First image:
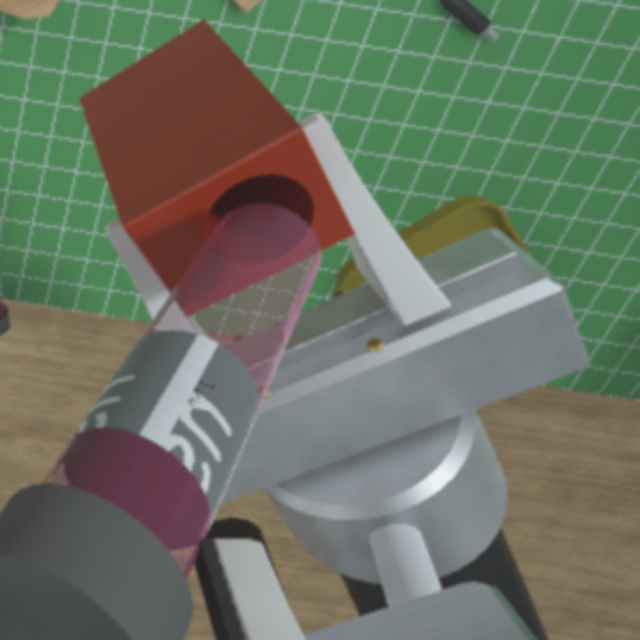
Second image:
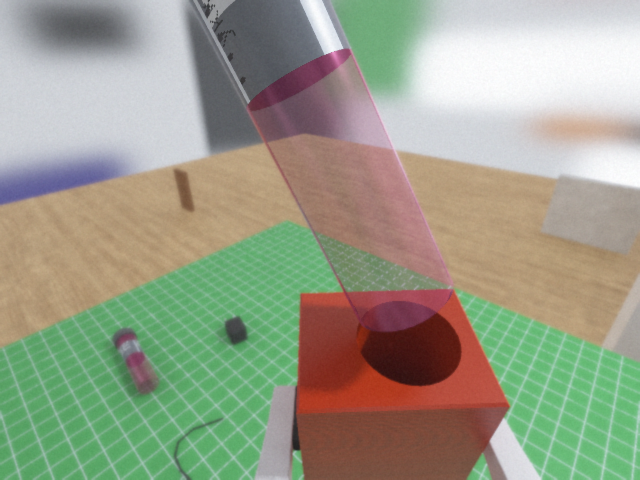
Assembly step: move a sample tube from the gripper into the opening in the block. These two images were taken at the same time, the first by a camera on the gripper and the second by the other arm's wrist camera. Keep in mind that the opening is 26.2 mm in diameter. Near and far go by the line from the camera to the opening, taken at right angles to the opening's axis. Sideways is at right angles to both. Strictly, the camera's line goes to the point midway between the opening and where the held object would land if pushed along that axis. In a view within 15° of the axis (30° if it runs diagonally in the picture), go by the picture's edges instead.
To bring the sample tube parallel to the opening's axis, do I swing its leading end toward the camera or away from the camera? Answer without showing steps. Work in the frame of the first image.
Toward

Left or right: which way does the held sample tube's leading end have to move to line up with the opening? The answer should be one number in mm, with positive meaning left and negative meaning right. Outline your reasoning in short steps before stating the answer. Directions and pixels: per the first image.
Leading end at [265, 248], opening at [258, 221]
Gap along the axis ≈ 11.9 mm
Pushed straight in, it lands at [249, 221]
Its miss has a component of 8.1 px left
Scale that way ≈ 4.34 px/mm
Offset = 8.1 / 4.34 = 1.9 mm
Answer: -1.9

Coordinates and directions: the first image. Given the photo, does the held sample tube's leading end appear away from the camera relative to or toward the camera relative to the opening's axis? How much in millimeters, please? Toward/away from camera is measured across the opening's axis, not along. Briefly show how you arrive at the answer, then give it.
The first image: leading end at [265, 248], opening at [258, 221]
The second image: leading end at [405, 302], opening at [407, 338]
Let g be the gap along the axis, d the offset away from the first image's camera, and s the offset to the right in the first image
s ≈ -1.9 mm
In the first image it looks 6.2 mm out along the axis: 0.62 g + 0.79 d + 0.01 s = 6.2
In the second image it looks 8.0 mm out along the axis: 0.63 g - 0.71 d + 0.3 s = 8.0
Solving: g = 11.9 mm, d = -1.5 mm
Answer: Toward, 1.5 mm

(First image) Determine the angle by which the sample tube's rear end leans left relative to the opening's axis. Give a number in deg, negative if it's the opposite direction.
25
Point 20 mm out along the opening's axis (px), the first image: [288, 269]
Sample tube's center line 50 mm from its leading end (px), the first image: [197, 372]
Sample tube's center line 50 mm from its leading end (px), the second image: [308, 102]
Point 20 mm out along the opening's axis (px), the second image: [419, 281]
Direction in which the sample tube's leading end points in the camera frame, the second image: [0.45, 0.86, 0.24]
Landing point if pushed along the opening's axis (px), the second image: [399, 334]
